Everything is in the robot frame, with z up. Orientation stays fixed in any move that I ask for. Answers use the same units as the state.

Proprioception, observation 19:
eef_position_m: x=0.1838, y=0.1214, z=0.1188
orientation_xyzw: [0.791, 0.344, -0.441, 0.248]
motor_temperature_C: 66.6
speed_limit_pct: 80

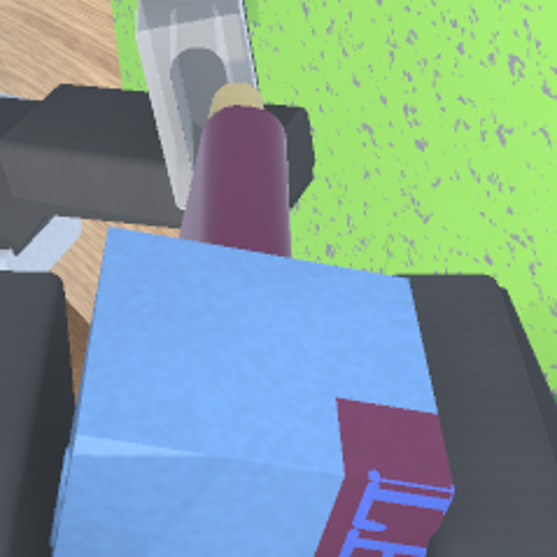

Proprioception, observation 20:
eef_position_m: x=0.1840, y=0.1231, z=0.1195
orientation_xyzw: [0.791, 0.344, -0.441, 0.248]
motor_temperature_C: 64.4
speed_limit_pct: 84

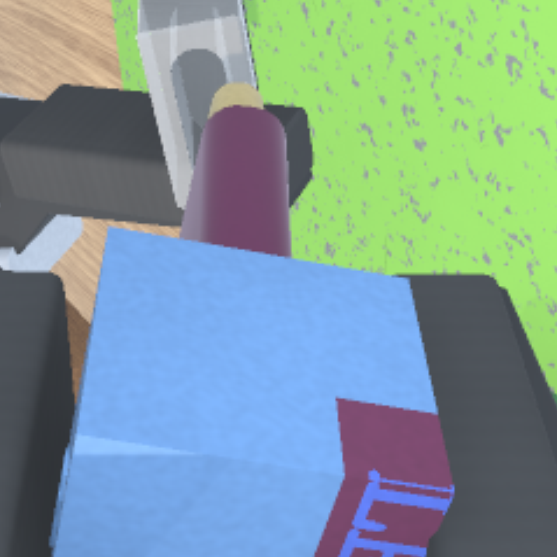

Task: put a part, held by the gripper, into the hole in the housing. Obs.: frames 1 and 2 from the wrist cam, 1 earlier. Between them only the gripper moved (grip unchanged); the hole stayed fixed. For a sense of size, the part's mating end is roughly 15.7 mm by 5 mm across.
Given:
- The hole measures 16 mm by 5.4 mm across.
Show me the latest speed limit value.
84%

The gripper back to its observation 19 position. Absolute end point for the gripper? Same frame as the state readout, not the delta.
x=0.1838, y=0.1214, z=0.1188
